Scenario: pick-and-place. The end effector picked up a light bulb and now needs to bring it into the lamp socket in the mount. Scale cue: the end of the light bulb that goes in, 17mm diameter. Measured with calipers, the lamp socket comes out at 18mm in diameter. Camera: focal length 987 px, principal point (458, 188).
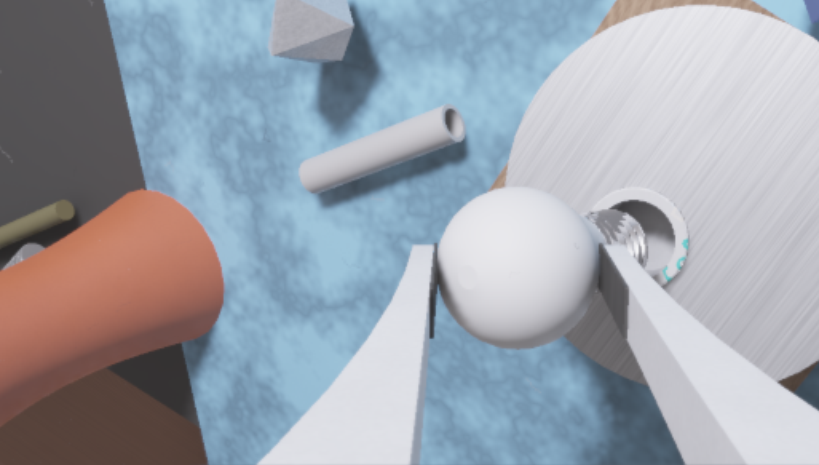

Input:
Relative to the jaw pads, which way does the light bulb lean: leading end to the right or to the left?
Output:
Right
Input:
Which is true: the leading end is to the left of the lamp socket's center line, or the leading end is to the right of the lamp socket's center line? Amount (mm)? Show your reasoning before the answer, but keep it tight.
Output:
Leading end at (614, 248), lamp socket at (634, 240)
Gap along the axis ≈ 13.3 mm
Pushed straight in, it lands at (625, 241)
Its miss has a component of 8.9 px to the left
Scale that way ≈ 4.51 px/mm
Offset = 8.9 / 4.51 = 2.0 mm
=> 2.0 mm left
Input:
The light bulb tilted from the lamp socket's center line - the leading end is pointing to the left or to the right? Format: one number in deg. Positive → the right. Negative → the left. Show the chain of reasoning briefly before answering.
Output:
Leading end at (614, 248)
50 mm back along its center line: (468, 277)
If it were straight, that would be at (555, 283)
The difference has a component of 91.3 px to the left
At about 5.78 px/mm, that's 91.3 / 5.78 = 15.8 mm
Its back end leans asin(15.8 / 50) = 18° that way, so its leading end points to the right
=> +18
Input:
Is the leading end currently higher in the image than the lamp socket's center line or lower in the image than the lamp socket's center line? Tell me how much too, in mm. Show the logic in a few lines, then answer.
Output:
Leading end at (614, 248), lamp socket at (634, 240)
Gap along the axis ≈ 13.3 mm
Pushed straight in, it lands at (625, 241)
Its miss has a component of 2.2 px toward the bottom of the picture
Scale that way ≈ 4.49 px/mm
Offset = 2.2 / 4.49 = 0.5 mm
=> 0.5 mm lower
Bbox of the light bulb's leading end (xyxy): [582, 212, 647, 285]
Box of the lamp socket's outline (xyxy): [594, 199, 675, 280]
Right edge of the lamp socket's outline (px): (675, 241)
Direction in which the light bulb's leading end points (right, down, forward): [0.62, -0.05, 0.78]
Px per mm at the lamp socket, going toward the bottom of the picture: 4.5
